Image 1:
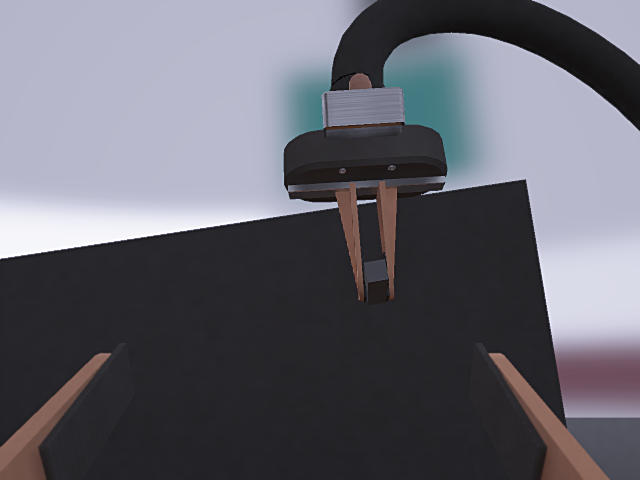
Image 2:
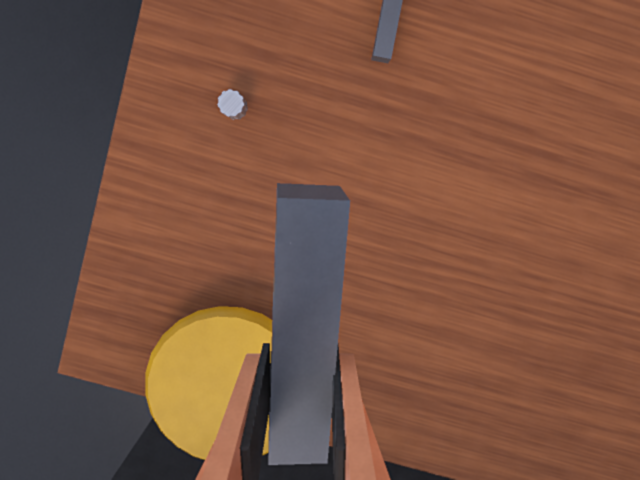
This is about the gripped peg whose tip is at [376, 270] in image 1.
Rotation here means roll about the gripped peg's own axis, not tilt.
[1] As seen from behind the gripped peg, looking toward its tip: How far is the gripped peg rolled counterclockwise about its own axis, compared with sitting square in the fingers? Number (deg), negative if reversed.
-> -6
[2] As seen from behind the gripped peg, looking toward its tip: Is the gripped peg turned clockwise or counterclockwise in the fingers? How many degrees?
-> clockwise, 6°
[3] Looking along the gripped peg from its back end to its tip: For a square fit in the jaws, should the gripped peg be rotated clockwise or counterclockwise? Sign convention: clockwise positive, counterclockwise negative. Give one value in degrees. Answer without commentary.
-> -6
